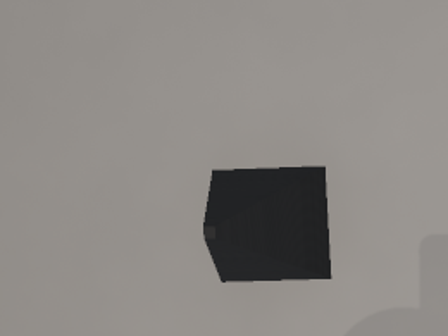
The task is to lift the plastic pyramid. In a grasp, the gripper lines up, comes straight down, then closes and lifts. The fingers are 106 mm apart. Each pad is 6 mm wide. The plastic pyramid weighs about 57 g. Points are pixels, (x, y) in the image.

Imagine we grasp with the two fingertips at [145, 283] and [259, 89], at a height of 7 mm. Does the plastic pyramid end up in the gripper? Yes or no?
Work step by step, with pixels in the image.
Way in: clear.
The fingers overlap it by 3 mm from their tips.
They meet a corner or a slope.
That's too steep for friction to hold.
Answer: No
